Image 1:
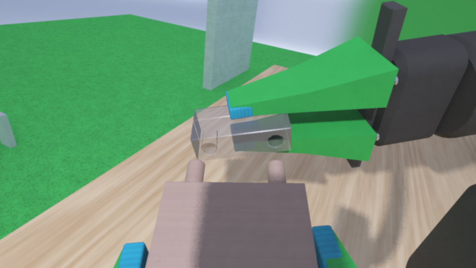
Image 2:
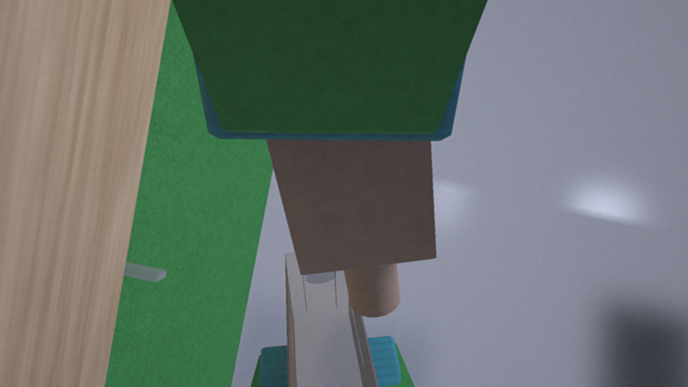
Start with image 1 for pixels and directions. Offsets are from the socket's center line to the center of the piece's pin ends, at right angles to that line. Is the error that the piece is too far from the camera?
No

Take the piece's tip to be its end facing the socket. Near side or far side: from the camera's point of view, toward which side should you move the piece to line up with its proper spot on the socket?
Far side

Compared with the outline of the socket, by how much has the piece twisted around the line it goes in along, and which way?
Clockwise, 7°.

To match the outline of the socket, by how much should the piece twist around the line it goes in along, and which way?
Anticlockwise, 7°.

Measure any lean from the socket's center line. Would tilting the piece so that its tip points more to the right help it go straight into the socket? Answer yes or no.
no

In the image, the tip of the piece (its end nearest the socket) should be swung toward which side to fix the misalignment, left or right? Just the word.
left

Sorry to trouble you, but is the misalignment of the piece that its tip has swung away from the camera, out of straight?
No

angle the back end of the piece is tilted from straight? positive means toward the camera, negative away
-7°

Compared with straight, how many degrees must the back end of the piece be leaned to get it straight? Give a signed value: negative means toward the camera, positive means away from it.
-7°

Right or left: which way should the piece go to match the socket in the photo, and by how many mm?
Right, 2.9 mm

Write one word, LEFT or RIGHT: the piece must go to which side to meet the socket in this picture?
RIGHT
